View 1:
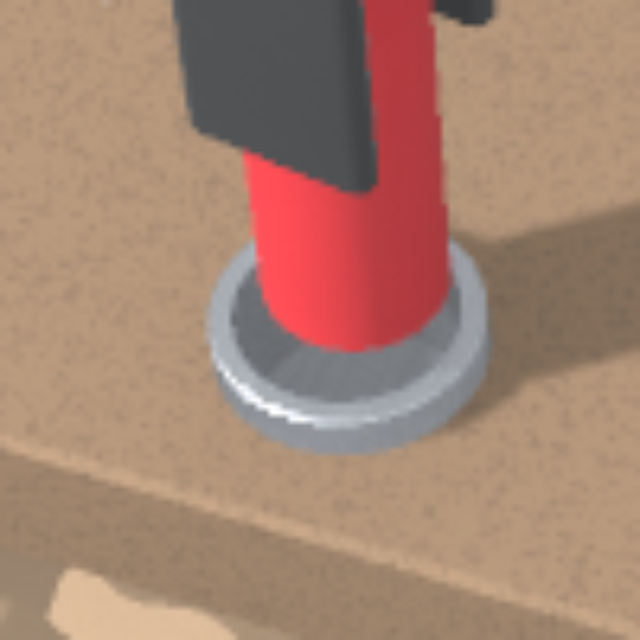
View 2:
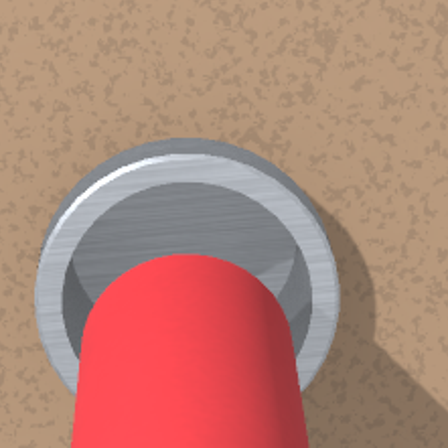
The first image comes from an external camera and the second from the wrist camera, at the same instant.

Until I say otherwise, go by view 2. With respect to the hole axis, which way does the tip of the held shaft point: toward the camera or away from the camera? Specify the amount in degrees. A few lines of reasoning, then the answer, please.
If it were straight, the held shaft would be seen about 24° from end-on
It's seen about 27° from end-on
Its tail end leans 27 - 24 = 3° away from the camera, so its tip points toward the camera
So: toward, 3 degrees
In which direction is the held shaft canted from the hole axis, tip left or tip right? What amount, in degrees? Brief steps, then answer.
Tip at (187, 352)
10 mm back along its center line: (188, 410)
If it were straight, that would be at (189, 405)
The difference has a component of 1.7 px left
At about 12.31 px/mm, that's 1.7 / 12.31 = 0.1 mm
Its tail end leans asin(0.1 / 10) = 1° that way, so its tip points right
So: right, 1 degree
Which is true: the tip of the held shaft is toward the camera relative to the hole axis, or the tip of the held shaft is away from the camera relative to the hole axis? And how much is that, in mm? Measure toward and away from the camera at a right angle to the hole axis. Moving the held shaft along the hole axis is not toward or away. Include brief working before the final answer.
View 2: tip at (187, 352), hole at (187, 302)
View 1: tip at (356, 275), hole at (346, 312)
Let g be the gap along the axis, d the offset away from view 2's camera, and s the offset to the right in view 2
s ≈ -0.3 mm
In view 2 it looks 4.3 mm out along the axis: 0.39 g + 0.92 d = 4.3
In view 1 it looks 3.4 mm out along the axis: 0.65 g - 0.41 d + 0.64 s = 3.4
Solving: g = 6.7 mm, d = 1.8 mm
So: away, 1.8 mm
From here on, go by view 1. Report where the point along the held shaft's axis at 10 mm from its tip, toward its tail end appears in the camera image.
(349, 208)
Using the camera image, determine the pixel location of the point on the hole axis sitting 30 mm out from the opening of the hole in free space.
(313, 99)
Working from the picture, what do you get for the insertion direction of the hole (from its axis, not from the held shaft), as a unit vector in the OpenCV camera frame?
[0.01, 0.51, 0.86]
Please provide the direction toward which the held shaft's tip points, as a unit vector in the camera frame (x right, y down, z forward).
[-0.03, 0.48, 0.88]
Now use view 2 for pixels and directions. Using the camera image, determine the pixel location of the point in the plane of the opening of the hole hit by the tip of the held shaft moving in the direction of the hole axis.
(185, 321)
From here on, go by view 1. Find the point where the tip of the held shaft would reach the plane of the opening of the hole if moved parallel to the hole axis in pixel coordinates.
(362, 319)
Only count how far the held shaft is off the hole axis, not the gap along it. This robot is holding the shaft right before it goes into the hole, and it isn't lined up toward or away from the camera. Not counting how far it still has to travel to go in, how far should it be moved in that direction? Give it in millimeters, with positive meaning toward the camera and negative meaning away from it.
-1.3 mm
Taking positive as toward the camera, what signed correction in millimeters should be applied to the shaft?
-1.3 mm
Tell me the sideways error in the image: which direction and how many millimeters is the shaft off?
Right, 1.4 mm
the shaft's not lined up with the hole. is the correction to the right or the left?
to the left
